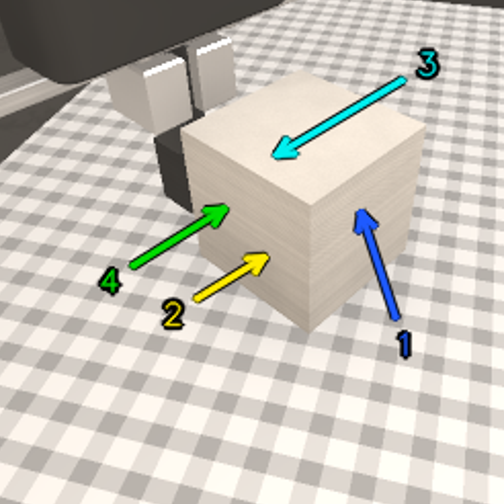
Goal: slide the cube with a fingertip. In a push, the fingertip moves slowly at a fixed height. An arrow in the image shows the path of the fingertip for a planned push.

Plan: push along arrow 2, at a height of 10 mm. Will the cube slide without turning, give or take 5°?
Yes.
